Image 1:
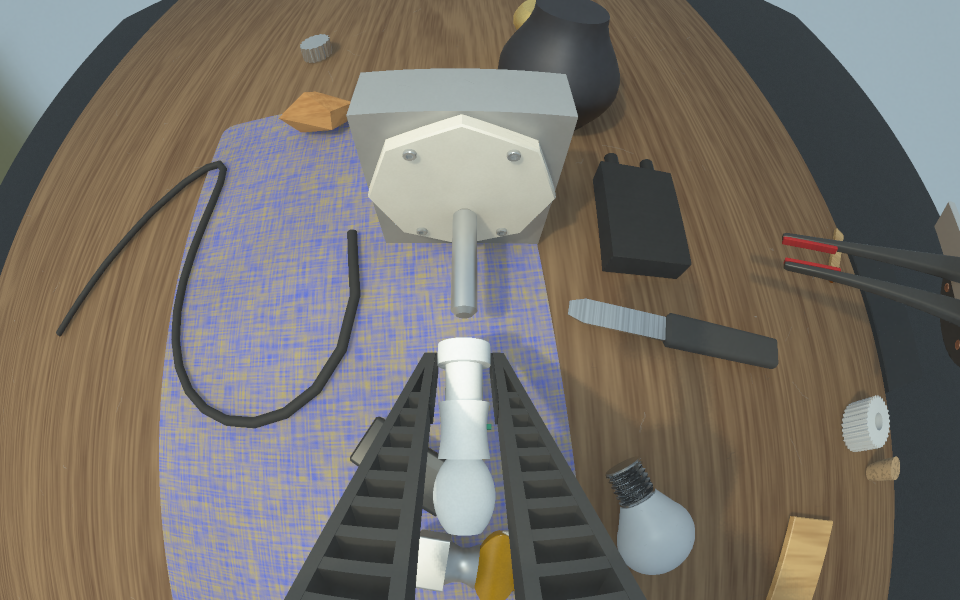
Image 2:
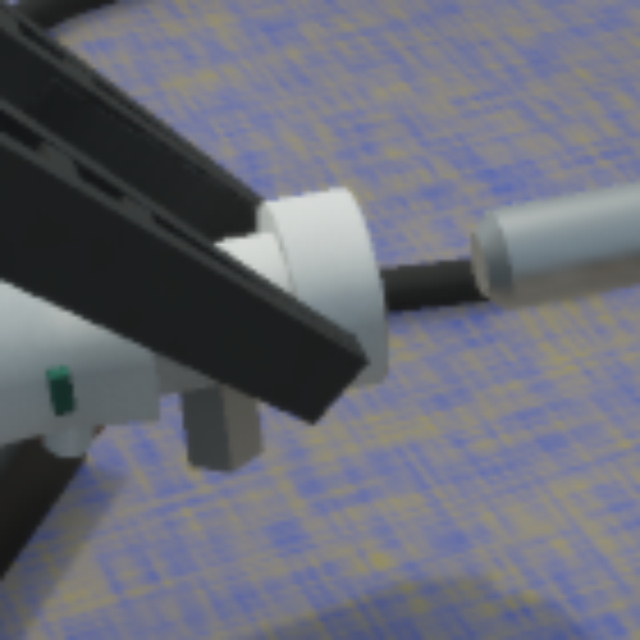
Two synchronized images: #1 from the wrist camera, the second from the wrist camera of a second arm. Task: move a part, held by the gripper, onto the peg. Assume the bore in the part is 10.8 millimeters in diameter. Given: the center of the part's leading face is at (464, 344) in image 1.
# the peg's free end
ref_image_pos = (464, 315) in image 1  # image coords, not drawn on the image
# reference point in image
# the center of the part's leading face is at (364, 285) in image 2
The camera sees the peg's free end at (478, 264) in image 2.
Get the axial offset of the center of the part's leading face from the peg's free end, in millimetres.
11.6 mm

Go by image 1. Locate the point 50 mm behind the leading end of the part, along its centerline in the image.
(464, 481)

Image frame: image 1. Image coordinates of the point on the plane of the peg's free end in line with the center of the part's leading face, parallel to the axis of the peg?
(464, 315)

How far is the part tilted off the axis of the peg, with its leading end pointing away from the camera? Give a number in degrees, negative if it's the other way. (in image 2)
0

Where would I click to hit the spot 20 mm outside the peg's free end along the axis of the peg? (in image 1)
(464, 366)

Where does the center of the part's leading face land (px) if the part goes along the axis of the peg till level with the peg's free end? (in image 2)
(478, 264)

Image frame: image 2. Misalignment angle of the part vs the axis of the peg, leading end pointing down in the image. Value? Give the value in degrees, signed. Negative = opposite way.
0

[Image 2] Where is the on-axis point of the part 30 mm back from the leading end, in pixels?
(51, 345)
